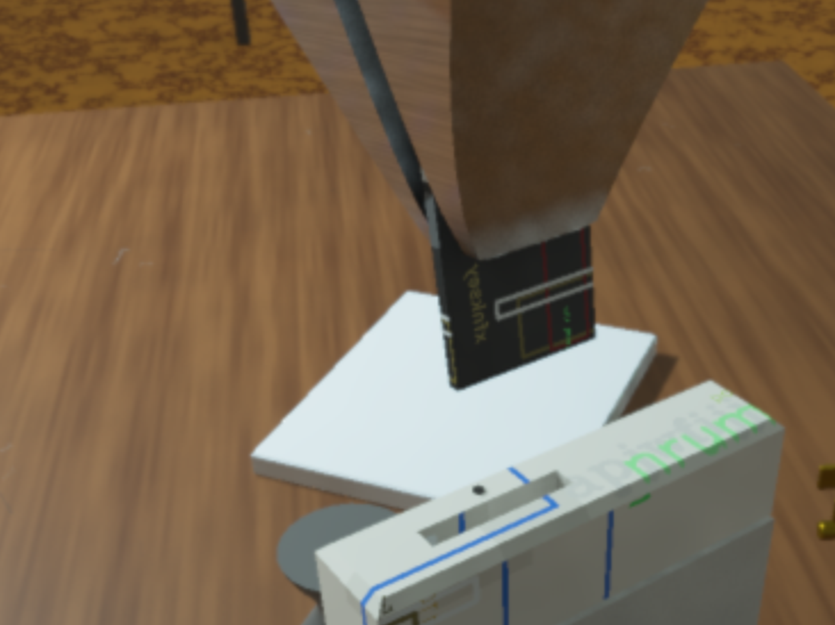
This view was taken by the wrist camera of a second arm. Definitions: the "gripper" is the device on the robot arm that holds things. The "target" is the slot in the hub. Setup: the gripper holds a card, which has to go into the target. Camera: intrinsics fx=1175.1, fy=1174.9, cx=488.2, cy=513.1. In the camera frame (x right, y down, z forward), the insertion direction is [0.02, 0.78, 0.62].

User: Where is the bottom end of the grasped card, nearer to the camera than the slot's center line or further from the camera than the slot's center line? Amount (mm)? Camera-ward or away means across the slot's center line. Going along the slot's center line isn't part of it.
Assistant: 0.3 mm nearer
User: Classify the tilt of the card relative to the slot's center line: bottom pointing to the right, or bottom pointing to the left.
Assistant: right
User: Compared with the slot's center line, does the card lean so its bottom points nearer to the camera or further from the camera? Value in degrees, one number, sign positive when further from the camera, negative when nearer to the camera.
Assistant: -7
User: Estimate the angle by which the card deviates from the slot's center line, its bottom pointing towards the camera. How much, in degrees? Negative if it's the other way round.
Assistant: 7
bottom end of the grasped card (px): (525, 363)
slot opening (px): (496, 506)
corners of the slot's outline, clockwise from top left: (416, 531), (556, 469), (573, 483), (432, 547)
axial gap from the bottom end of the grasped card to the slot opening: 25.7 mm
